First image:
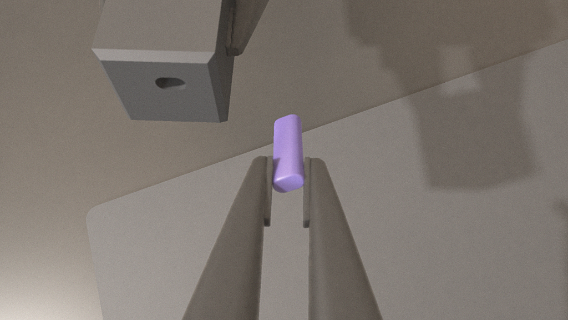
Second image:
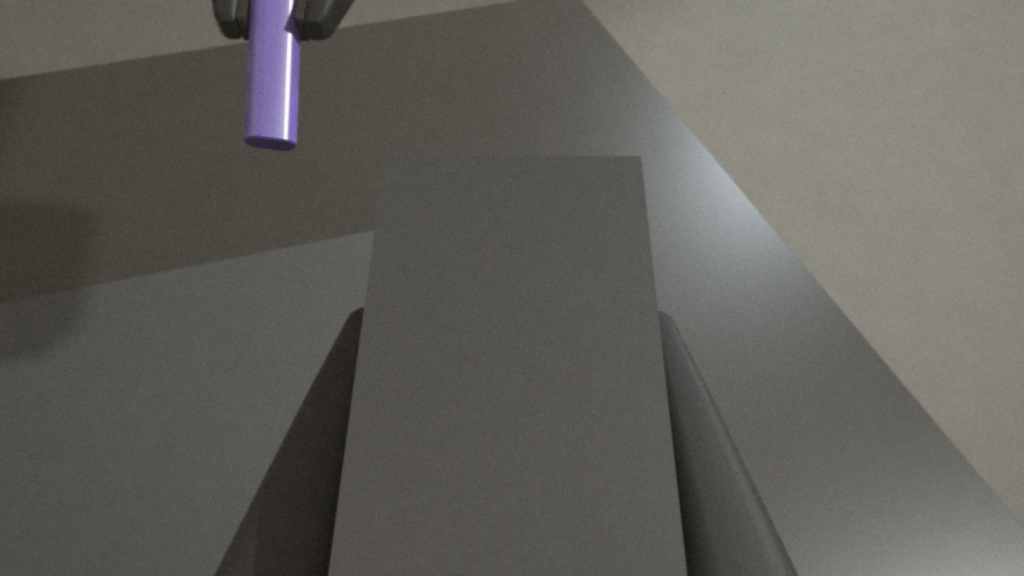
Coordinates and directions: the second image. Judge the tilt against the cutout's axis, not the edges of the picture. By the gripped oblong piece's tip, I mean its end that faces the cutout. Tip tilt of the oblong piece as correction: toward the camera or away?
As correction, the tip should be tilted 23° toward the camera.
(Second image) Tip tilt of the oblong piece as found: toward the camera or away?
As found, the tip is tilted 23° away from the camera.
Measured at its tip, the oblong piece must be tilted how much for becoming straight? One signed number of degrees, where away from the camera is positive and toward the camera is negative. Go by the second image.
-23°
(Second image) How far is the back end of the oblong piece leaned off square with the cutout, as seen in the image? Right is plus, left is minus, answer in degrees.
-7°
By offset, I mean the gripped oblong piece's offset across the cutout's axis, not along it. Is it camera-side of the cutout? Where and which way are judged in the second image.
No.
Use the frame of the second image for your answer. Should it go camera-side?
Yes.
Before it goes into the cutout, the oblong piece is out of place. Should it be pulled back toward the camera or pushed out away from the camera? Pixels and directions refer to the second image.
Pulled back
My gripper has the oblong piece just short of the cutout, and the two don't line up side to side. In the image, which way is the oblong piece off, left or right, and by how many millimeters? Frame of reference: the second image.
Left, 33.4 mm
